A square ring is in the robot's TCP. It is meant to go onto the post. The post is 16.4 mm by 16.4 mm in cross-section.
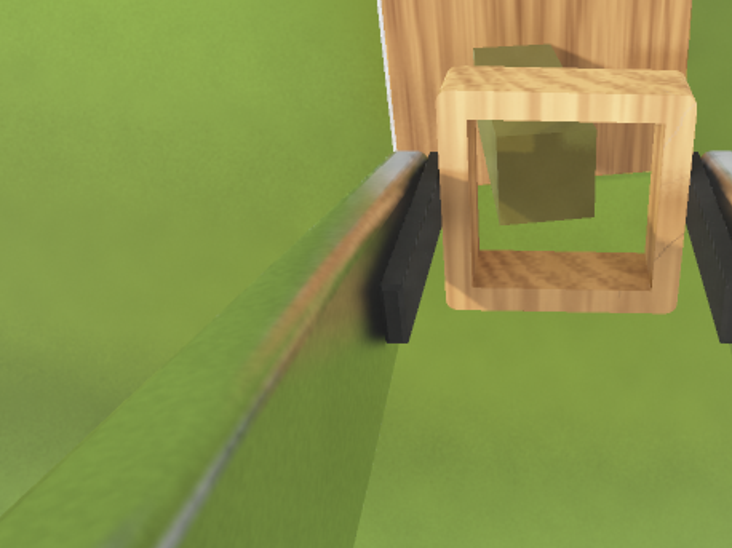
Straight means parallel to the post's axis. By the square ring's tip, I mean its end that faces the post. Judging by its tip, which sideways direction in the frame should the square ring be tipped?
Left
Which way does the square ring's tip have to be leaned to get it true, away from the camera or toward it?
Toward
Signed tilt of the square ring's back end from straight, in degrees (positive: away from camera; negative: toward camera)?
-5°
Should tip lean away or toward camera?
toward
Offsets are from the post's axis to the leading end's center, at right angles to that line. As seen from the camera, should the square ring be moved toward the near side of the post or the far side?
far
